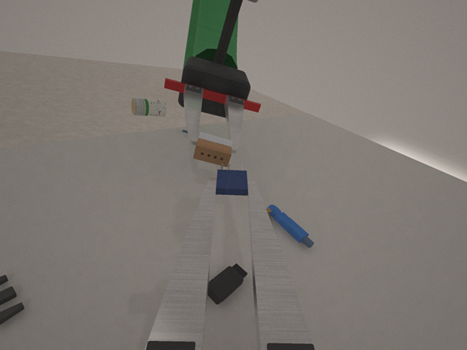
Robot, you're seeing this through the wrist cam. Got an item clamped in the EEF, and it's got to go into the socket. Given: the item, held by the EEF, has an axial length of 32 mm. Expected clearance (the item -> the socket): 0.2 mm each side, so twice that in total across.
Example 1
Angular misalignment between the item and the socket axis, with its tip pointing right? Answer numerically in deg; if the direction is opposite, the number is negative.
-2
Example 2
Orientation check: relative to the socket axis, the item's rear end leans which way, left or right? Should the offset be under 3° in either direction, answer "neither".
neither
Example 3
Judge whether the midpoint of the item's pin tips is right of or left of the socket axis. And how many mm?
right, 15.9 mm
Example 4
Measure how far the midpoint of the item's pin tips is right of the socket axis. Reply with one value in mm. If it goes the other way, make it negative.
15.9
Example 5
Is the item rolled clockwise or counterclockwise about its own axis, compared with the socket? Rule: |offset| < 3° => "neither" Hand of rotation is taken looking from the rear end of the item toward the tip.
counterclockwise
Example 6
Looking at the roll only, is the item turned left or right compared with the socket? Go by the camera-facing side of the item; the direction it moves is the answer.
left
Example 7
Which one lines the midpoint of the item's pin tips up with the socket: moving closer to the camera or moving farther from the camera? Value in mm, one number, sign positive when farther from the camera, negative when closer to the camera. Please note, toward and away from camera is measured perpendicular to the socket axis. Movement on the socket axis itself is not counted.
-4.7
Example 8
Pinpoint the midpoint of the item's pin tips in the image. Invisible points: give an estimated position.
(232, 164)
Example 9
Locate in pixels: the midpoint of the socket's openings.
(212, 156)
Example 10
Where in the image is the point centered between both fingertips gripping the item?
(231, 180)
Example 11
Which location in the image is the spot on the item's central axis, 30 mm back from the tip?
(231, 190)
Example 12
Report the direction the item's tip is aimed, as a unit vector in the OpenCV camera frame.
[0.00, -0.60, 0.80]
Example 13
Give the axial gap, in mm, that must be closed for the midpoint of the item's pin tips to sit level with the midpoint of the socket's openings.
0.4 mm
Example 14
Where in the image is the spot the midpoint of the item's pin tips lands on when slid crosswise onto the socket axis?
(212, 156)
